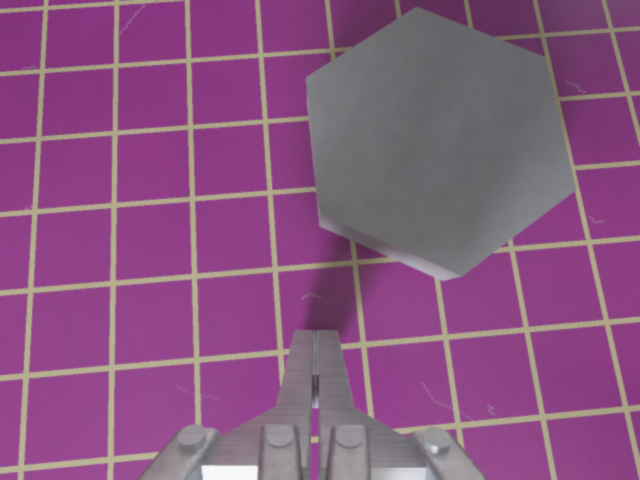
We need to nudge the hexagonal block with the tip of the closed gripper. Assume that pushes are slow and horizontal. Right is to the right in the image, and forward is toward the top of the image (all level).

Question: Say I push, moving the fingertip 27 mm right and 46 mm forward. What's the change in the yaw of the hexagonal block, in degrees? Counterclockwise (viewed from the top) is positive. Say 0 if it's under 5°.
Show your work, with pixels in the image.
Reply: The push goes from [315, 344] to [406, 186].
In the image, it goes mostly up.
The center of mass is at [429, 143].
The push's line passes through the center of mass.
Pushing up, through the center of mass, slides it with almost no turn.
Answer: 0
